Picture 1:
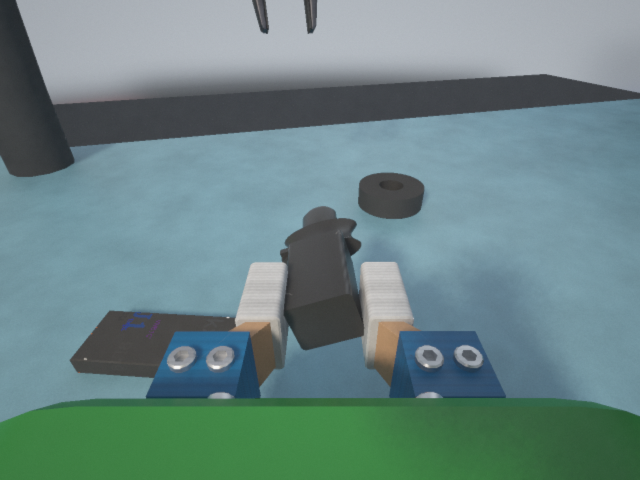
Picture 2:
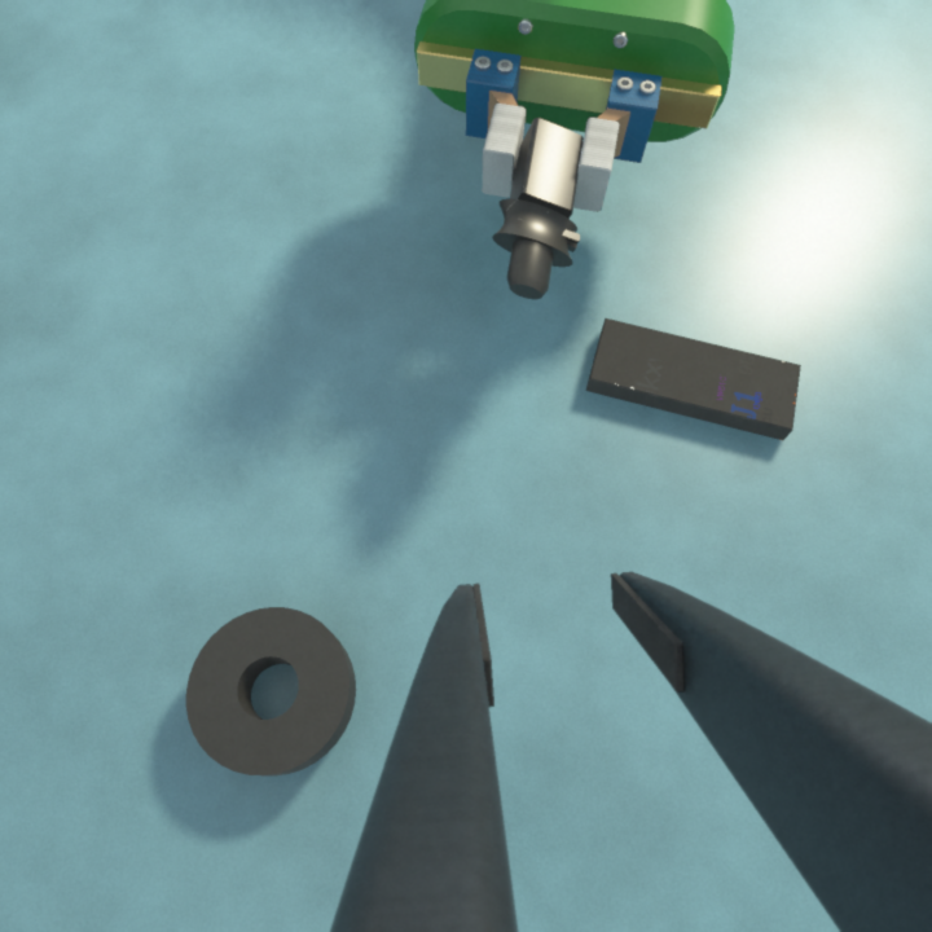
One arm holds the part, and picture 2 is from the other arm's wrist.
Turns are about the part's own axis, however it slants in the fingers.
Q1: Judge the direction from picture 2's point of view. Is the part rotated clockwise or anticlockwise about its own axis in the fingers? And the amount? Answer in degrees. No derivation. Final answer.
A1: Clockwise, 17.9°
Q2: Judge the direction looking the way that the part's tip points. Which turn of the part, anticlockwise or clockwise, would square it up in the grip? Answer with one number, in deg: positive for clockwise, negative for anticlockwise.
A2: 17.9
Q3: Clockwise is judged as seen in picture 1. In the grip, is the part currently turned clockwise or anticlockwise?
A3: Anticlockwise
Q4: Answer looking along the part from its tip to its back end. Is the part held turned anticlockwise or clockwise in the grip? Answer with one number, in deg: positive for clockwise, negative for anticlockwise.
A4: 17.9
